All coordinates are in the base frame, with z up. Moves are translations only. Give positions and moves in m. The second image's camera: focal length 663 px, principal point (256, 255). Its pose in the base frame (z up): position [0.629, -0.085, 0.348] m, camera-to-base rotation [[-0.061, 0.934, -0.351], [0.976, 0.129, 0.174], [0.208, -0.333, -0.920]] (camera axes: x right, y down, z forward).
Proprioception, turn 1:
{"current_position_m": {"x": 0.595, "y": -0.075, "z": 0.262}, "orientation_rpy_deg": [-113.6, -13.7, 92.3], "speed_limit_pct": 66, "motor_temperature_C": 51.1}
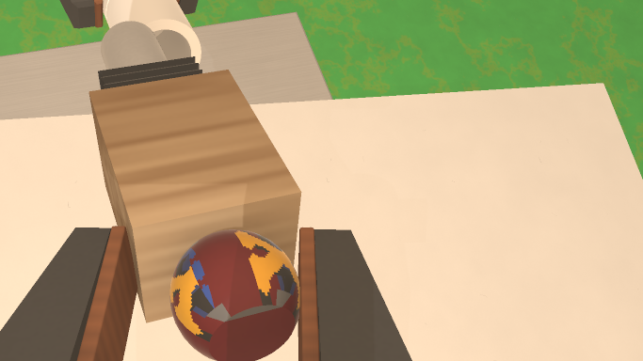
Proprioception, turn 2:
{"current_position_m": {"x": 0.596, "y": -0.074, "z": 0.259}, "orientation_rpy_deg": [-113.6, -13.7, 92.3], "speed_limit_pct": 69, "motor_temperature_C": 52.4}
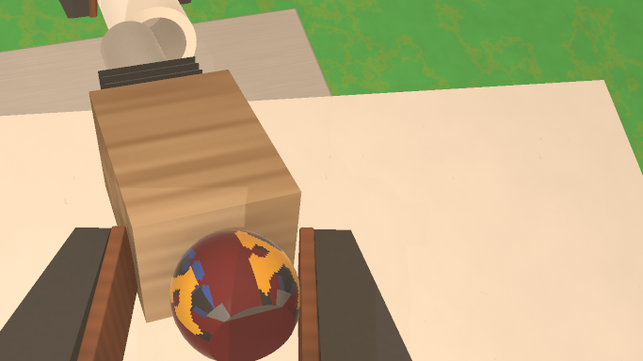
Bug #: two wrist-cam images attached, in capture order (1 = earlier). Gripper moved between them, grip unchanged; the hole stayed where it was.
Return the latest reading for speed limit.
69%
